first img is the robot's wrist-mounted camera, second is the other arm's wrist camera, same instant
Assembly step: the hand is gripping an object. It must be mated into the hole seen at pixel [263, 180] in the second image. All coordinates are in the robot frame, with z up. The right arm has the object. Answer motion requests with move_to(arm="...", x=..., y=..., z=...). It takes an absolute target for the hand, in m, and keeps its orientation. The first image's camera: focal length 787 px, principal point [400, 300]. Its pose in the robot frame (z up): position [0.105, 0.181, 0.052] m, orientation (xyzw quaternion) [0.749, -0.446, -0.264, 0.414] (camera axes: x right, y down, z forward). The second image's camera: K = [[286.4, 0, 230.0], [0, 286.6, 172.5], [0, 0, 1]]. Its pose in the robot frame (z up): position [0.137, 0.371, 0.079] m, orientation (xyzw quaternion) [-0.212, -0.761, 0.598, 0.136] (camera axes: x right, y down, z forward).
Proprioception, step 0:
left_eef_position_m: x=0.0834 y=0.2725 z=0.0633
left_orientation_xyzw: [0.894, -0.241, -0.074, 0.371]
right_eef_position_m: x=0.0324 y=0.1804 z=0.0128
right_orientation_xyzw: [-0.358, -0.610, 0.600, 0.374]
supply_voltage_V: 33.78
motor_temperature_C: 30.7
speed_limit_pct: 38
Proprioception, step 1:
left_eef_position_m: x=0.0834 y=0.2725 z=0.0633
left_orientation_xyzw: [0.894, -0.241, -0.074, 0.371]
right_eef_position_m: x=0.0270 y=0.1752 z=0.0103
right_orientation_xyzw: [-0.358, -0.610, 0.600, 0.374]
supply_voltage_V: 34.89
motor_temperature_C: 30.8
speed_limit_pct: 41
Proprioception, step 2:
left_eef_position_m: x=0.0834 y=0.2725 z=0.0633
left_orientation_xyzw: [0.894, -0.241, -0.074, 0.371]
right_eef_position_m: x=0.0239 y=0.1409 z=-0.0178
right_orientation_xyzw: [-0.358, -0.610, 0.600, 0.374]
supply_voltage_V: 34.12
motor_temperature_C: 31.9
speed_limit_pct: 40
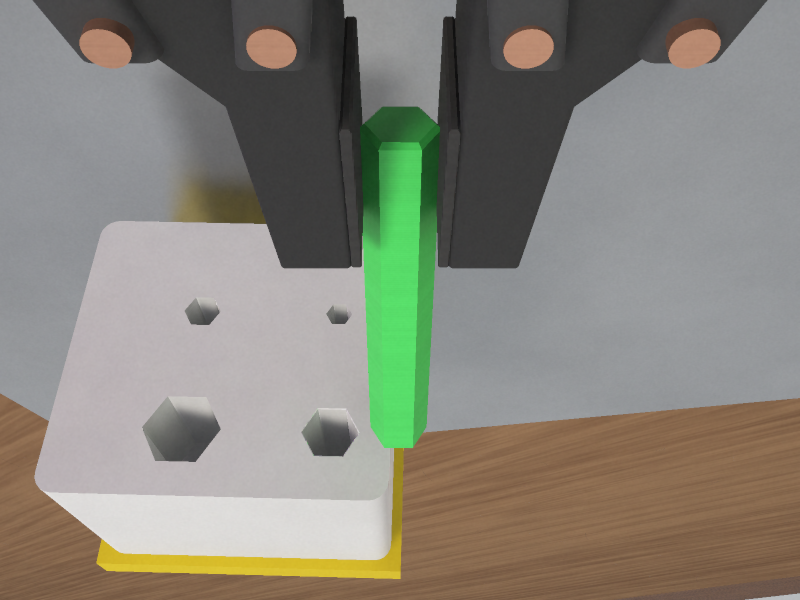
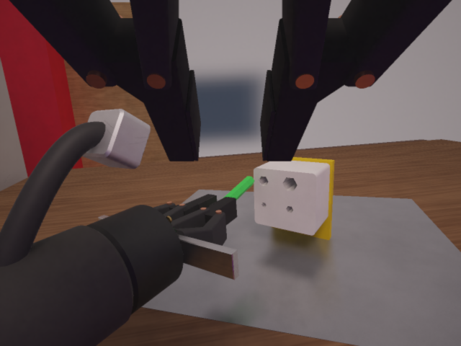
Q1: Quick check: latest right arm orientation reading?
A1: [-0.358, -0.610, 0.600, 0.374]
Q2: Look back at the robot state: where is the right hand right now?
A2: x=0.0239 y=0.1409 z=-0.0178
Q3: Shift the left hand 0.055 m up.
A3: move_to(arm="left", x=0.0834, y=0.2725, z=0.1183)
